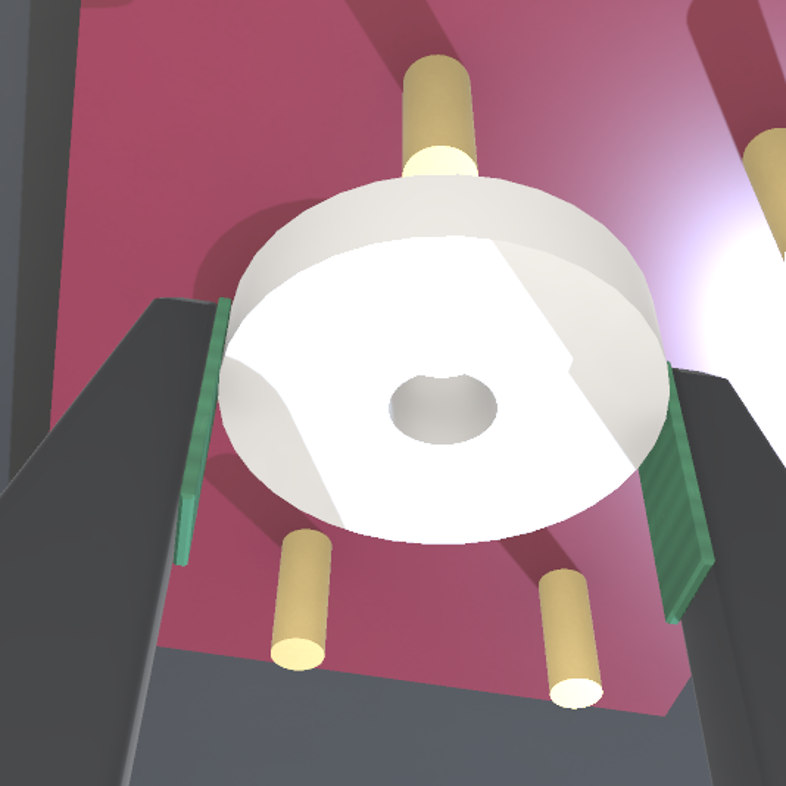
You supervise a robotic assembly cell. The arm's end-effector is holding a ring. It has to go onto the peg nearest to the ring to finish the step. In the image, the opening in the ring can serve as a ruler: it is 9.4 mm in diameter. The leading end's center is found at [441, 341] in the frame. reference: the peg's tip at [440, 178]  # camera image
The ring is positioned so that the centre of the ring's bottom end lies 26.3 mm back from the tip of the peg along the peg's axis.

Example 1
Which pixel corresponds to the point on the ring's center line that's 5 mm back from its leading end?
[442, 382]
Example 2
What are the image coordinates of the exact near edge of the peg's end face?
[439, 145]
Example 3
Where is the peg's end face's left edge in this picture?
[402, 179]
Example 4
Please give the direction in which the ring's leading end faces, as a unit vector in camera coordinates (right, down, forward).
[0.01, -0.64, 0.77]
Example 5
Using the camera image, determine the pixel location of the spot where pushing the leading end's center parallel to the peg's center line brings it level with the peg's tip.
[436, 182]
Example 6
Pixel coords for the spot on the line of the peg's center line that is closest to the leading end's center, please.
[446, 337]
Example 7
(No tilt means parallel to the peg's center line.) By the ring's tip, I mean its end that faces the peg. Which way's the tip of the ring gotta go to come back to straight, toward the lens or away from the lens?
Away
